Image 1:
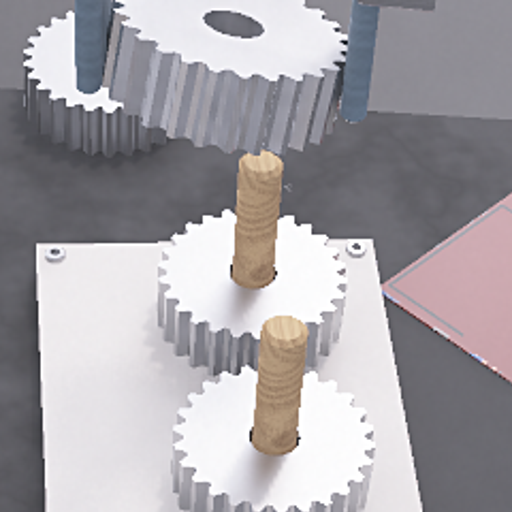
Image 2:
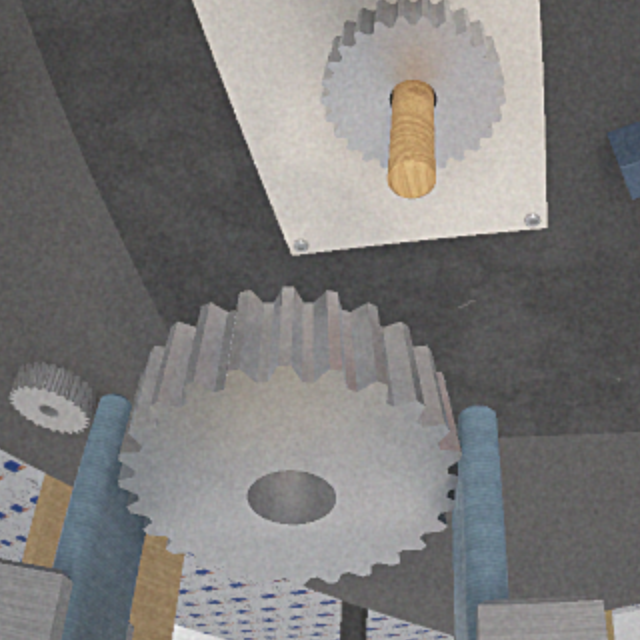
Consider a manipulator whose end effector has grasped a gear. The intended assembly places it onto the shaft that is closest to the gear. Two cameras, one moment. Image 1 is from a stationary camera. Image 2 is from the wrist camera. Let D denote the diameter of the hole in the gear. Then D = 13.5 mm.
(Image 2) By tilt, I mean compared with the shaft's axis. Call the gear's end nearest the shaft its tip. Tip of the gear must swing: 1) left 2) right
2

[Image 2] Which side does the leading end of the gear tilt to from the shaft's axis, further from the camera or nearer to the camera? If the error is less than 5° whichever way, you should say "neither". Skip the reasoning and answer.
Further

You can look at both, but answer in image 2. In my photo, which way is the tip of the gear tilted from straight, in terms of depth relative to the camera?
Away from the camera

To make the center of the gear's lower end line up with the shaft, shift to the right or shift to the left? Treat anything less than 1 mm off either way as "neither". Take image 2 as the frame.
Right

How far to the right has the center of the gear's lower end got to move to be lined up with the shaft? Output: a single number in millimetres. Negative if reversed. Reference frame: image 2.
19.6
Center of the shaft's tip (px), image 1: (284,327)
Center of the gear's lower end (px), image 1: (218,97)
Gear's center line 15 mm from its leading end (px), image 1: (231,33)
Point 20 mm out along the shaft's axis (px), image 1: (290,266)
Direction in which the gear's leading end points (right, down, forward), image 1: [-0.21, 0.76, 0.61]
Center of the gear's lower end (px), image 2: (292,417)
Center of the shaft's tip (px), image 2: (411,183)
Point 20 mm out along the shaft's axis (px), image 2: (410,241)
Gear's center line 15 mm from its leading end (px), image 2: (291,487)
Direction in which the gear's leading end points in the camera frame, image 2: [-0.14, -0.62, 0.77]
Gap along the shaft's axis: 65.4 mm
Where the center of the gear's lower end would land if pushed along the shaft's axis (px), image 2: (329,176)
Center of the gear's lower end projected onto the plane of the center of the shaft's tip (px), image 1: (206,313)
